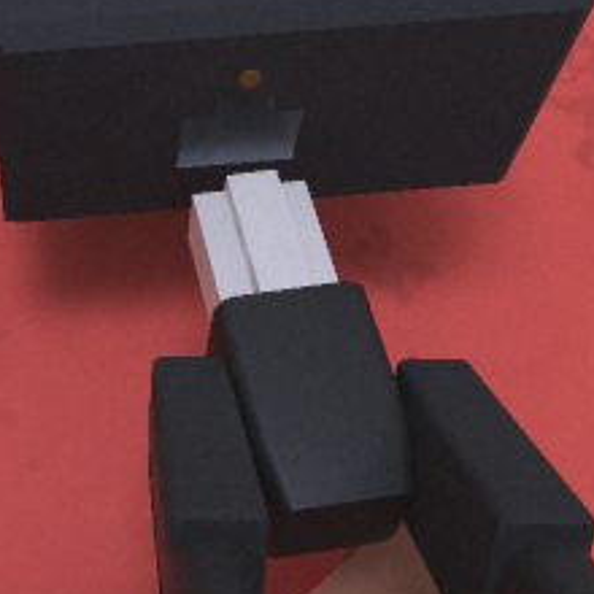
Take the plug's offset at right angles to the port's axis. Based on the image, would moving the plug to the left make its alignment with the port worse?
Yes

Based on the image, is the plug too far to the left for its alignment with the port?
Yes

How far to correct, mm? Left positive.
-1 mm

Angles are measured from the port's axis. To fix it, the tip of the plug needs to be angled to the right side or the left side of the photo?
It needs to be angled to the right side.

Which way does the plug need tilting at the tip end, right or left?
Right

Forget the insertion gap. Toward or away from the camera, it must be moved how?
Toward the camera

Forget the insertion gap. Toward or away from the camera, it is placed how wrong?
Too far away from the camera

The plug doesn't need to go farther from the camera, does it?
No, it doesn't.
